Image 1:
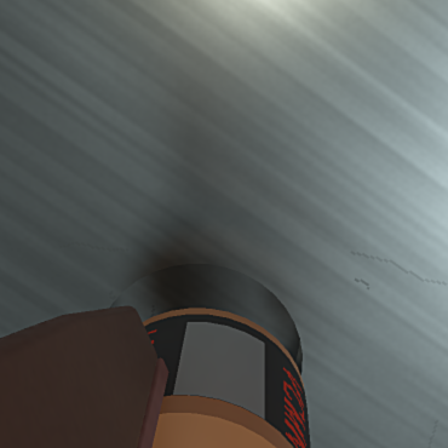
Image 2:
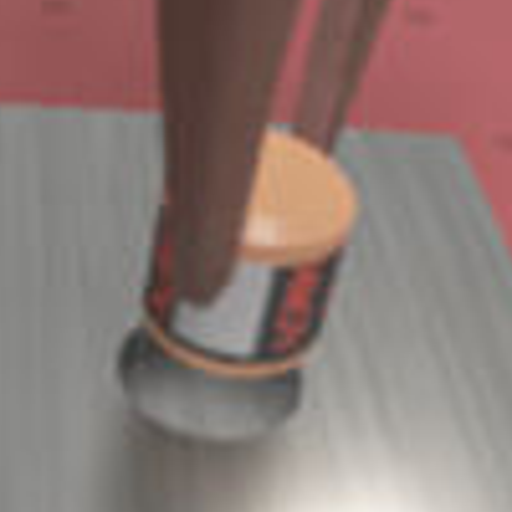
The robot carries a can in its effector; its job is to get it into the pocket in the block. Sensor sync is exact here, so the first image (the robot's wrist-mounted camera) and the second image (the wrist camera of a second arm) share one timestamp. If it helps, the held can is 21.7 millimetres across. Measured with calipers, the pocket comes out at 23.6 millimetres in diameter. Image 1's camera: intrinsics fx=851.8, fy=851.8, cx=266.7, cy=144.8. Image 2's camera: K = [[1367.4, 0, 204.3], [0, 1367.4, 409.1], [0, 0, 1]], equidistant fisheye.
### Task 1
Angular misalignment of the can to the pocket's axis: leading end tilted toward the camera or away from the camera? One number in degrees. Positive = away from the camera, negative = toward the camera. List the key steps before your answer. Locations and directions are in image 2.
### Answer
Leading end at (228, 326)
20 mm back along its center line: (259, 191)
If it were straight, that would be at (259, 191)
The difference has a component of 0.2 px toward the camera
At about 4.96 px/mm, that's 0.2 / 4.96 = 0.0 mm
Its back end leans asin(0.0 / 20) = 0° that way
Final answer: 0
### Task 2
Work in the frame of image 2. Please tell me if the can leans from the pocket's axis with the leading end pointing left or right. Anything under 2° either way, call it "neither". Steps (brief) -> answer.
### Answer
Leading end at (228, 326)
20 mm back along its center line: (259, 191)
If it were straight, that would be at (259, 191)
The difference has a component of 0.0 px left
At about 8.99 px/mm, that's 0.0 / 8.99 = 0.0 mm
Its back end leans asin(0.0 / 20) = 0° that way
Final answer: neither
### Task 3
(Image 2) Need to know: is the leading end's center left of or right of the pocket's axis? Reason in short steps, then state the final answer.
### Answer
Leading end at (228, 326), pocket at (211, 371)
Gap along the axis ≈ 7.9 mm
Pushed straight in, it lands at (217, 374)
Its miss has a component of 7.0 px right
Scale that way ≈ 8.05 px/mm
Offset = 7.0 / 8.05 = 0.9 mm
Final answer: Right
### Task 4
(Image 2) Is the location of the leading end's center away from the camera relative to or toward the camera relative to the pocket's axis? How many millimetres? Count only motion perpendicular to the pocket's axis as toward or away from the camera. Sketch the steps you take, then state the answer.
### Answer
Image 2: leading end at (228, 326), pocket at (211, 371)
Image 1: leading end at (201, 395), pocket at (198, 360)
Let g be the gap along the axis, d the offset away from image 2's camera, and s the offset to the right in image 2
s ≈ 0.9 mm
In image 2 it looks 5.8 mm out along the axis: 0.75 g + 0.66 d = 5.8
In image 1 it looks 3.4 mm out along the axis: 0.48 g - 0.6 d - 0.64 s = 3.4
Solving: g = 8.0 mm, d = -0.3 mm
Final answer: 0.3 mm toward
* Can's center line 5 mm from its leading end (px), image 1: (197, 422)
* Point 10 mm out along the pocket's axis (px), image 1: (191, 409)
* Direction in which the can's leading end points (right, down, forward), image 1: [0.00, -0.25, 0.97]
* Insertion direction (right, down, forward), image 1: [0.00, -0.25, 0.97]
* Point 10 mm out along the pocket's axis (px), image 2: (224, 310)
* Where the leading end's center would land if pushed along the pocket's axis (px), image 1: (206, 358)
